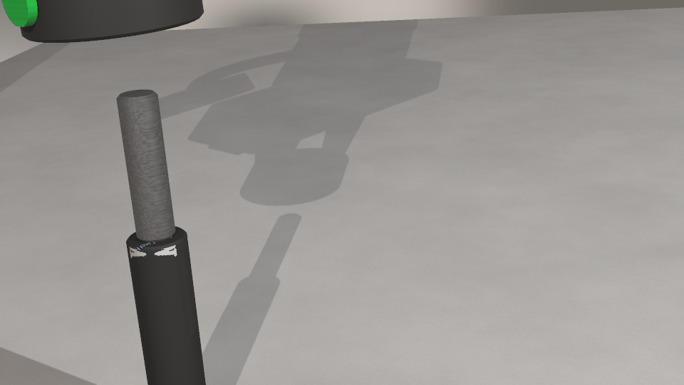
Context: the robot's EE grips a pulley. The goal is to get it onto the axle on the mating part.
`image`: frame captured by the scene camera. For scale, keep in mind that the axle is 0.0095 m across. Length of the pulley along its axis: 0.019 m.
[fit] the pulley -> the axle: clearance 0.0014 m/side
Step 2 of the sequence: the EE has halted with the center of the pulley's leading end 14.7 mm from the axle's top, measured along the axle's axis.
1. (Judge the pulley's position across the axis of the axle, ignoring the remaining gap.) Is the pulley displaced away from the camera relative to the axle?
Yes
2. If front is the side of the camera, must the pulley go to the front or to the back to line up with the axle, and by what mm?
To the front, 9 mm.
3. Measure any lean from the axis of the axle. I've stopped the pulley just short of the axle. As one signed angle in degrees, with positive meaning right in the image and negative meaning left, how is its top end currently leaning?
-2°
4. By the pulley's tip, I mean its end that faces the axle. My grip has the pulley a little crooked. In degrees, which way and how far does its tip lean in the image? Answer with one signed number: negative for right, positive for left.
-2°
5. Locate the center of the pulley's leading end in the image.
[115, 25]
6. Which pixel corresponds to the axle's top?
[136, 93]
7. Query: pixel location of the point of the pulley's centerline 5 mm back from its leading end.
[111, 4]
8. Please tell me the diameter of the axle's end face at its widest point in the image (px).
35 px
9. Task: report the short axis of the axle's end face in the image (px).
7 px
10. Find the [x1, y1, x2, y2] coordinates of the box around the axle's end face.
[119, 89, 153, 97]
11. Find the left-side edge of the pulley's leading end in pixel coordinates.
[22, 37]
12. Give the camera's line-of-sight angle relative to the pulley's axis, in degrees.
82°
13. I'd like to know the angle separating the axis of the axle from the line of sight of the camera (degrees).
78°
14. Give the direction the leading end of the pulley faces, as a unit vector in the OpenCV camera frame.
[0.09, 0.93, 0.35]
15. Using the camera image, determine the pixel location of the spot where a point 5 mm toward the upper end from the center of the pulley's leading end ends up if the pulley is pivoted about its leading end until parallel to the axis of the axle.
[112, 3]
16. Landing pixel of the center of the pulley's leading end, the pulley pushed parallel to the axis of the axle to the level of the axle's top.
[124, 86]
